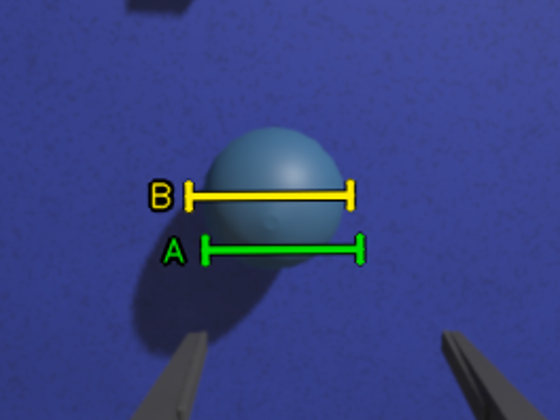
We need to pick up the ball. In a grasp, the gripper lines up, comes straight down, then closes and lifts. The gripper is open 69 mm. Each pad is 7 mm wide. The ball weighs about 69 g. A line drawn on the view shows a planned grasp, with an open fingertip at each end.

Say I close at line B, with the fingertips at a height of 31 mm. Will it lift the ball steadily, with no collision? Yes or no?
Yes
